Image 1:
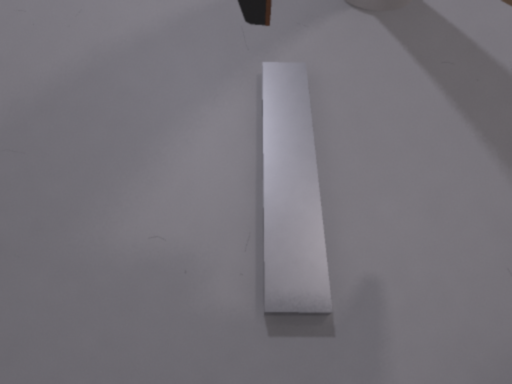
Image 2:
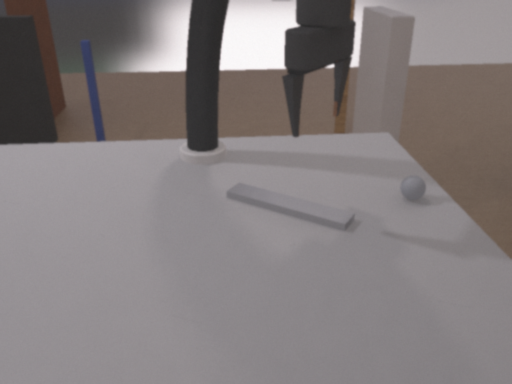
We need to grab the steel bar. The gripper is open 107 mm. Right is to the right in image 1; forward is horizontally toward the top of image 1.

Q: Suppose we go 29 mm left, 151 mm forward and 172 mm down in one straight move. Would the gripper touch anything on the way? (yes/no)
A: yes
